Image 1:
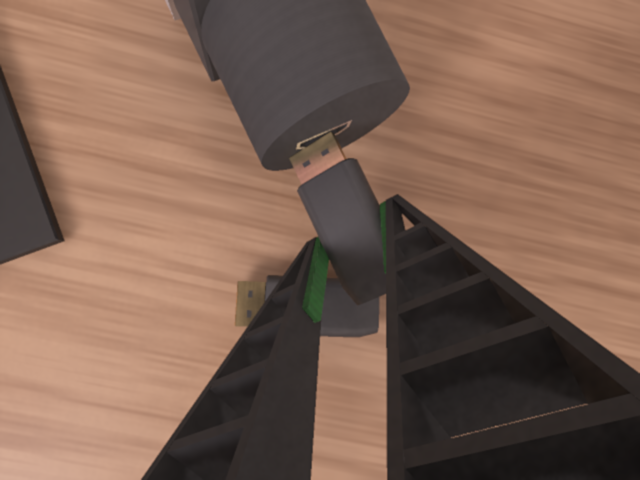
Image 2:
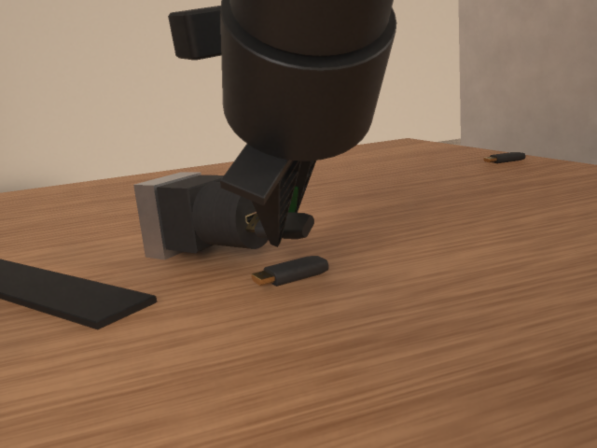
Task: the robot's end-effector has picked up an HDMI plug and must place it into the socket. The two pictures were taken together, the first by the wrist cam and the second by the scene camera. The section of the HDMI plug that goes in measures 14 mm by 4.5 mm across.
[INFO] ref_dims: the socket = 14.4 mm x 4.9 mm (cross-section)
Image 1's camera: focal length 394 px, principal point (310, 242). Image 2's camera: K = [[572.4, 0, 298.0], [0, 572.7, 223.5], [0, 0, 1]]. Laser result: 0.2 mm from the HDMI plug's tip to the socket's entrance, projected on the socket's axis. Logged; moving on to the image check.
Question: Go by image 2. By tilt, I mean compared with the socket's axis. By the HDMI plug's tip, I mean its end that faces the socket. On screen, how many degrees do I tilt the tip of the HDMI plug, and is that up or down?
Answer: 1.6°, up

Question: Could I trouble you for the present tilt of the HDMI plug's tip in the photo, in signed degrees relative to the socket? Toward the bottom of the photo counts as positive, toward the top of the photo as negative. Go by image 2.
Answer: +1.6°

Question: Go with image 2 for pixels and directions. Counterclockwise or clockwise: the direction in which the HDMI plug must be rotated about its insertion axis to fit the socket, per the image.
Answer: clockwise

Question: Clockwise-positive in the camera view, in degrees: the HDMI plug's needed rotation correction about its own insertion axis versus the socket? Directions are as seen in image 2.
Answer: 31.1°

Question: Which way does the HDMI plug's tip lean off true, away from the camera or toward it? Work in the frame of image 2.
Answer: Away

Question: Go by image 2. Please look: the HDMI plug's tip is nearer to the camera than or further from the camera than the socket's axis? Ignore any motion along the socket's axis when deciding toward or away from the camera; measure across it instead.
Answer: Nearer
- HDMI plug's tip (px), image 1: (312, 145)
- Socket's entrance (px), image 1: (323, 136)
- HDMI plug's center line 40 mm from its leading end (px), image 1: (374, 275)
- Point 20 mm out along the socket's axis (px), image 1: (355, 201)
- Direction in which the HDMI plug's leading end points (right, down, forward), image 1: [-0.42, -0.90, 0.10]
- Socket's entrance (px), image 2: (253, 217)
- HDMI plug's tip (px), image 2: (251, 223)
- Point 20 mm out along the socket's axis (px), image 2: (277, 219)
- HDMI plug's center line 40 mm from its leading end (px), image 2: (301, 226)
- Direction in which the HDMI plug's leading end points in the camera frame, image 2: [-0.82, -0.04, 0.57]
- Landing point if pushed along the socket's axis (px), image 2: (251, 223)
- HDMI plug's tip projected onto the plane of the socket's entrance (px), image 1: (311, 144)

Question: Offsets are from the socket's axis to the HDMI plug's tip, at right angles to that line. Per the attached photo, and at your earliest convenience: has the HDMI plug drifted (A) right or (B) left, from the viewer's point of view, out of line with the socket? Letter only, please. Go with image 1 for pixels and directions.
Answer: B
